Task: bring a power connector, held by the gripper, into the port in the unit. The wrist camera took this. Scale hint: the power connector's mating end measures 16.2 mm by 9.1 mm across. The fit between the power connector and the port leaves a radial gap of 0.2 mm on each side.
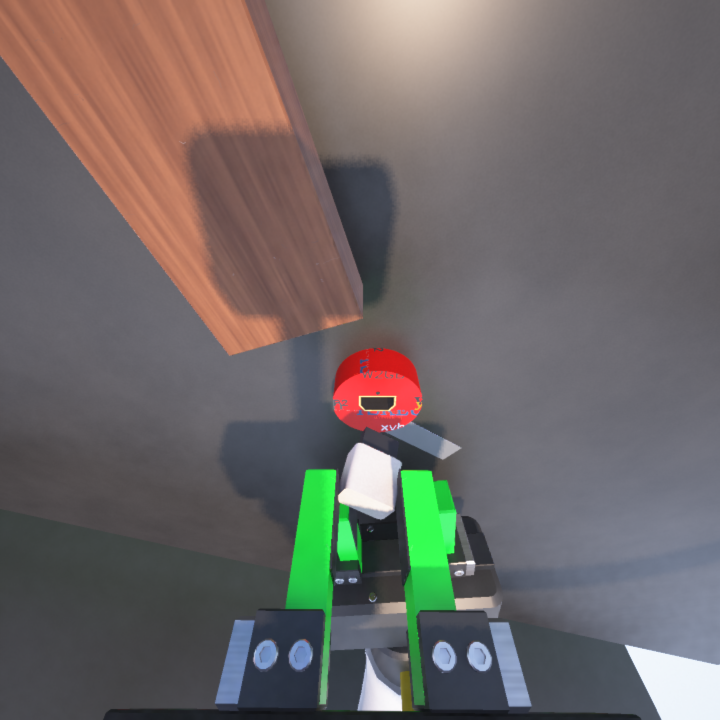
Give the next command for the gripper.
Swing the power connector's tail end 12° right, pivoting on its tip. Roll it 23° counterclockwise, as seen from its tail end. Shift the power connector 2.7 mm to the near side. Then slide it straight in.
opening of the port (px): [377, 403]
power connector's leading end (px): [378, 438]
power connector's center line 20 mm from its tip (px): [369, 479]
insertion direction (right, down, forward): [0.01, -0.63, 0.78]
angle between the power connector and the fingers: 13°
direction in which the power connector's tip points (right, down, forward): [0.22, -0.61, 0.76]
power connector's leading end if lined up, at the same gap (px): [378, 435]
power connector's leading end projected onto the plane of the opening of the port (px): [376, 407]
